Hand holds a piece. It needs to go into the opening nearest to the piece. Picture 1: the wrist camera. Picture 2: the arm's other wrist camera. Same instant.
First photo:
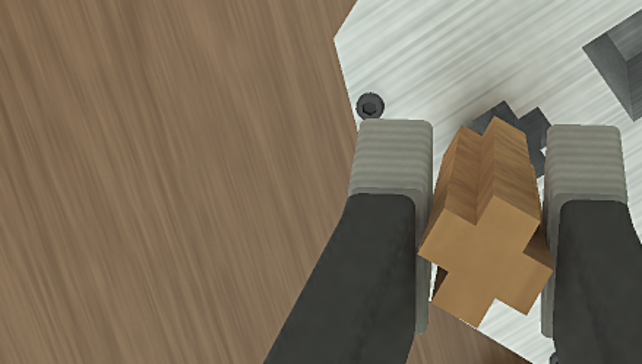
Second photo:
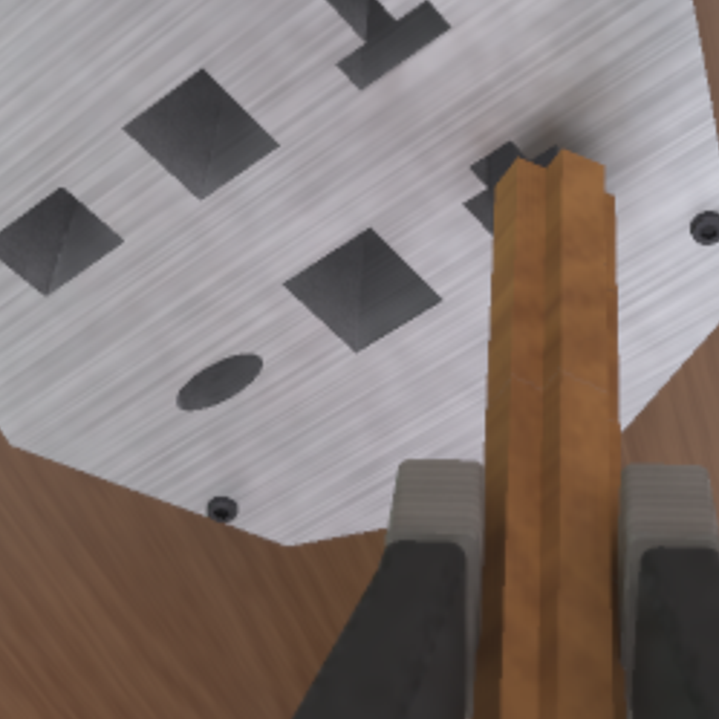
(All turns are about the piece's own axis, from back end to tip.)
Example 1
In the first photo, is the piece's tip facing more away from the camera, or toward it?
Away

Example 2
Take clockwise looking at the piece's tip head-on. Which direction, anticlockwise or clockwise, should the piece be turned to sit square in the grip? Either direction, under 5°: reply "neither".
Clockwise
